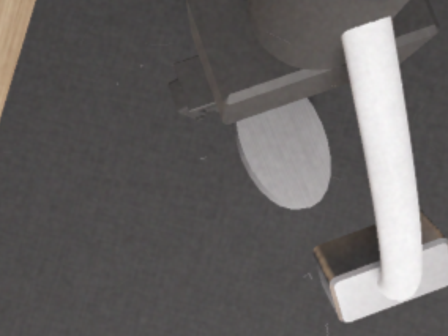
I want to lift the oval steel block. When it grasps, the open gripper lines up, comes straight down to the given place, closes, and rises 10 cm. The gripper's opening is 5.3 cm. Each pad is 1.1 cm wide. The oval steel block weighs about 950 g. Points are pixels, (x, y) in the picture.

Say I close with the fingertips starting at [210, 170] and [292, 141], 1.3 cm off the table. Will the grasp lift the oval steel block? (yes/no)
no
